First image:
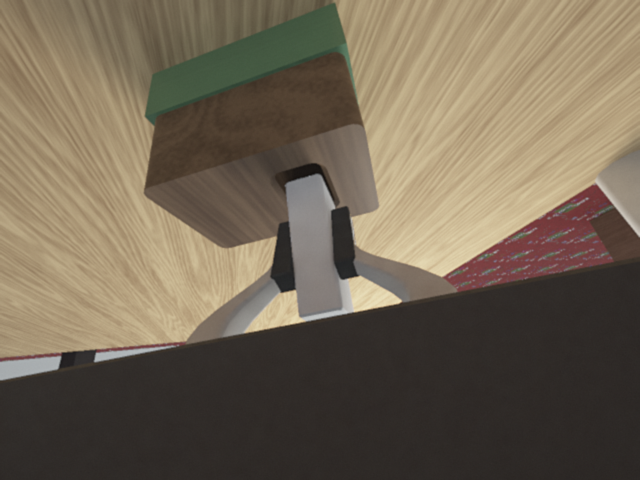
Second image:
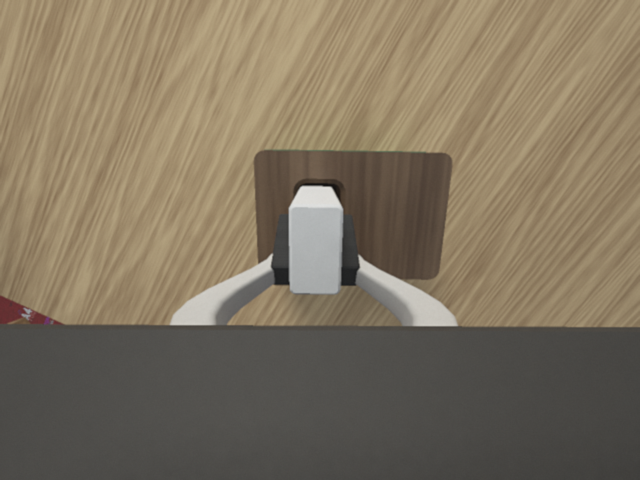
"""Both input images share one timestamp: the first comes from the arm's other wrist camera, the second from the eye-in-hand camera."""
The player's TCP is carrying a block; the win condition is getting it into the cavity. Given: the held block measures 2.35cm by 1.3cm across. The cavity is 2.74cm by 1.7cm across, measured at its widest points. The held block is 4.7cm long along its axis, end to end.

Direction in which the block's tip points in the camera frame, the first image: [-0.13, -0.88, 0.45]

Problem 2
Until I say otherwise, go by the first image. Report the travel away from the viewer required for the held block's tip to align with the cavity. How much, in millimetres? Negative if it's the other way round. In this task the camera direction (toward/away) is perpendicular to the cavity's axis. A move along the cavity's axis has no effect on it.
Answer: -1

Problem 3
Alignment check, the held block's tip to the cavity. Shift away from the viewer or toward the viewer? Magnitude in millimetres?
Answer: 1 mm toward
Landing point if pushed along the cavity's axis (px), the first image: x=311, y=193
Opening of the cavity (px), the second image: x=319, y=218
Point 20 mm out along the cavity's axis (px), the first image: x=313, y=240
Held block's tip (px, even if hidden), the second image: x=315, y=216

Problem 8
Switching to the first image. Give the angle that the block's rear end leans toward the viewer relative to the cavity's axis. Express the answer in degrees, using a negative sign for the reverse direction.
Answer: 0.2

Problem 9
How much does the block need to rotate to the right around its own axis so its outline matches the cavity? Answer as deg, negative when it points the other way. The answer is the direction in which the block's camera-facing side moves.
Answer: 0.0
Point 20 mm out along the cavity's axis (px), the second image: x=319, y=229
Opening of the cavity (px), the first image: x=307, y=193
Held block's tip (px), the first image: x=311, y=195
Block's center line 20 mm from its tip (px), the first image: x=318, y=242
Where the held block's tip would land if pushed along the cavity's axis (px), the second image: x=315, y=215
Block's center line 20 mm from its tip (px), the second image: x=315, y=227
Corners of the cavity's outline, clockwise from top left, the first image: x=271, y=178, x=319, y=164, x=337, y=205, x=298, y=216
